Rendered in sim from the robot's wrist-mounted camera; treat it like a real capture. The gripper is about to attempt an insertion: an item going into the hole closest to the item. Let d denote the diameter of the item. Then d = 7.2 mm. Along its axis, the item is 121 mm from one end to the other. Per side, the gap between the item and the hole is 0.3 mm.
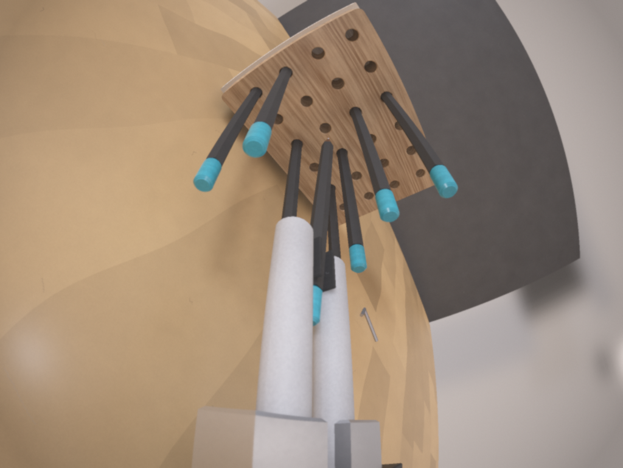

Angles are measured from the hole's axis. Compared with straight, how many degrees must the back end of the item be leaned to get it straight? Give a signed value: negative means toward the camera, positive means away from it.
+2°

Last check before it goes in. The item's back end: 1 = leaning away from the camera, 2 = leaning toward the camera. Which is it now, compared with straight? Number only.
2

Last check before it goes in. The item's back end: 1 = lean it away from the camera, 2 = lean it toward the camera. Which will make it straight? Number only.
1

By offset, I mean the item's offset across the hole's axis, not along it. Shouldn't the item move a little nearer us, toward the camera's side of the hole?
Yes

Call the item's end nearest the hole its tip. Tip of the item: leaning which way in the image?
Right

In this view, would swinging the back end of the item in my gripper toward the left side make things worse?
Yes

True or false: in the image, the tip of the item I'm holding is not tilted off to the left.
True

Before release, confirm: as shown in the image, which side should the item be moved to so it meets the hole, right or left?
Left
